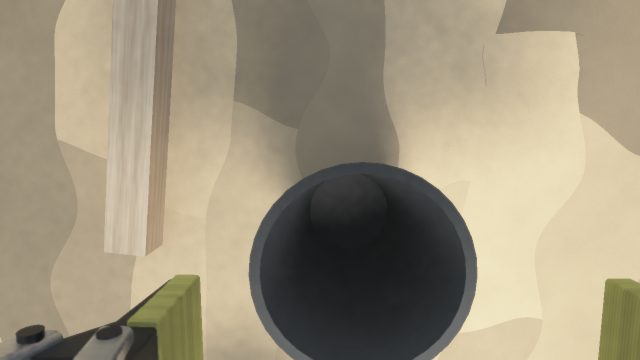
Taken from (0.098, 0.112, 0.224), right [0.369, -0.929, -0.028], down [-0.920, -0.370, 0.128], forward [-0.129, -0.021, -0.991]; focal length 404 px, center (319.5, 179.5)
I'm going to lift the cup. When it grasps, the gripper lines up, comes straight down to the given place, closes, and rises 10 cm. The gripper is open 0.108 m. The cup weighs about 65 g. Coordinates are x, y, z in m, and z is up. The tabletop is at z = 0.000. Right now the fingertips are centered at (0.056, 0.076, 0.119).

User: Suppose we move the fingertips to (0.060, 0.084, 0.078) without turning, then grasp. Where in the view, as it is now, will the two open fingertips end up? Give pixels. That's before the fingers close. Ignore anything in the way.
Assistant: (221, 251) and (512, 253)

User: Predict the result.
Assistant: It's held firmly, and lifts cleanly.
